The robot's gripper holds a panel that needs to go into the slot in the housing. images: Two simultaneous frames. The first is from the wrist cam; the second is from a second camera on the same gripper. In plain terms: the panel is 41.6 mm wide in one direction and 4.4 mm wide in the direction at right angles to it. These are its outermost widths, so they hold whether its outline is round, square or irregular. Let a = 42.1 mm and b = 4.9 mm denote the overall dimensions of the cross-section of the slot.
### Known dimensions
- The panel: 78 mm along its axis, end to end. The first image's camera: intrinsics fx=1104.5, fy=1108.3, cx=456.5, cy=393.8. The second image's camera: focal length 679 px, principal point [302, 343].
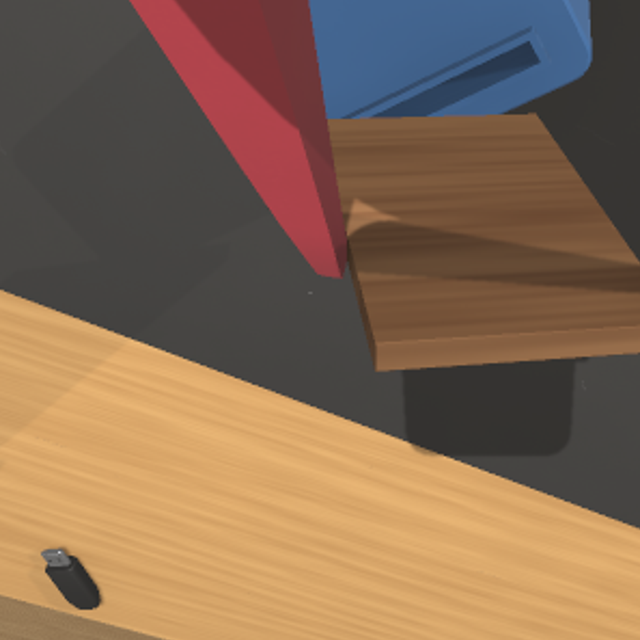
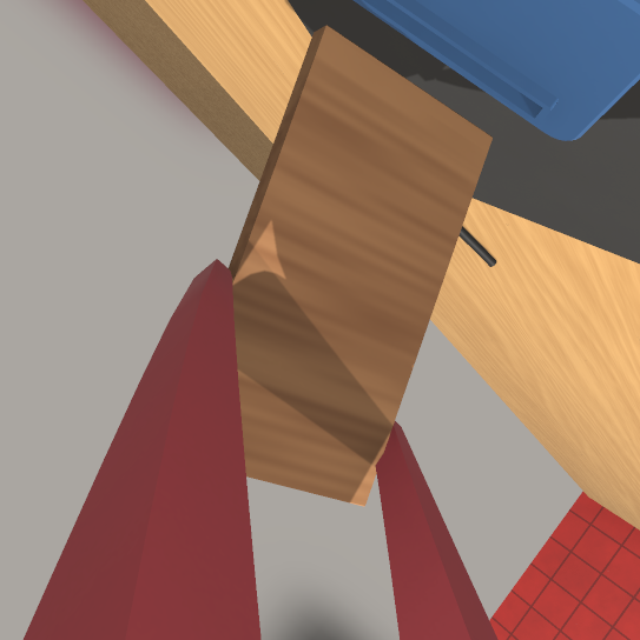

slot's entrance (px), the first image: [437, 98]
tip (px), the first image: [428, 127]
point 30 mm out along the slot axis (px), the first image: [424, 183]
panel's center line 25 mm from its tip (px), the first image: [453, 182]
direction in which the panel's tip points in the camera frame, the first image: [-0.20, -0.57, 0.80]
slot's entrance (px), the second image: [446, 49]
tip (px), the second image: [409, 87]
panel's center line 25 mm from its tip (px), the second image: [365, 211]
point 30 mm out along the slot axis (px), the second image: [351, 176]
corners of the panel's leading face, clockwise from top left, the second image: [314, 31], [326, 24], [493, 136], [477, 139]
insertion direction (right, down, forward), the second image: [0.60, -0.80, 0.03]
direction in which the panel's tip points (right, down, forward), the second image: [0.33, -0.94, 0.05]
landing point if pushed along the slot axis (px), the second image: [440, 46]
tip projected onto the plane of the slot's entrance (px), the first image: [432, 101]
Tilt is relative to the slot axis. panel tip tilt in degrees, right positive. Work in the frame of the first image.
-13
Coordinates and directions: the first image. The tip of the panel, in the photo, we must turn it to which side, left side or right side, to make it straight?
right
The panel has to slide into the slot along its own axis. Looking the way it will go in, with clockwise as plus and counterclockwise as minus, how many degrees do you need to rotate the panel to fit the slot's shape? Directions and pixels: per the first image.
-32°
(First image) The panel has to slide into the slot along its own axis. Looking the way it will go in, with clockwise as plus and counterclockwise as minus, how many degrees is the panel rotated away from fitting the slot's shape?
+32°
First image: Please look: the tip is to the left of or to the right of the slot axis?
left
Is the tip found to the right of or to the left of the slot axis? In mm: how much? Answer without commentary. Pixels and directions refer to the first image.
left, 0.9 mm
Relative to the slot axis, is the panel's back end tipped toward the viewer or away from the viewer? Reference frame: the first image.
toward
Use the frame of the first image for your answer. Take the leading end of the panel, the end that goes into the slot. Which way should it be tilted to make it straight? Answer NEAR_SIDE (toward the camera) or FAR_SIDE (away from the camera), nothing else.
NEAR_SIDE
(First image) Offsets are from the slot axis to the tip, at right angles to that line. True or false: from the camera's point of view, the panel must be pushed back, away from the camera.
False
